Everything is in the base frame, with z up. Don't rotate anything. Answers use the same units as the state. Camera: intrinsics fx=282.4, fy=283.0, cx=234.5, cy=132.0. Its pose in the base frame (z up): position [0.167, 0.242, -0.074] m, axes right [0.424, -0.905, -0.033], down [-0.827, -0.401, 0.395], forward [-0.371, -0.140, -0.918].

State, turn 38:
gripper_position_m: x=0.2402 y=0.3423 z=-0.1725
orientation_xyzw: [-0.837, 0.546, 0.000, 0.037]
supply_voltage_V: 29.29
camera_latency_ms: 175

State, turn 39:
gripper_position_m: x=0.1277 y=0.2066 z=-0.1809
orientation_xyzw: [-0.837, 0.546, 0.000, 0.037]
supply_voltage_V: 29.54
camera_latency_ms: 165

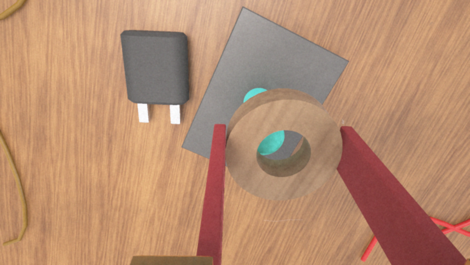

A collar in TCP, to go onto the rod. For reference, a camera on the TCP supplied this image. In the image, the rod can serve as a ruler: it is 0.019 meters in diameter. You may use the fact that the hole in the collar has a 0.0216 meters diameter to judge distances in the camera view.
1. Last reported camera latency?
165 ms
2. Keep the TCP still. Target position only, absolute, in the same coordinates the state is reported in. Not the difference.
x=0.1277 y=0.2066 z=-0.1809
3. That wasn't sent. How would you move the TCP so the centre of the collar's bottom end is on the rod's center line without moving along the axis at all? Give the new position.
x=0.1235 y=0.2114 z=-0.1809
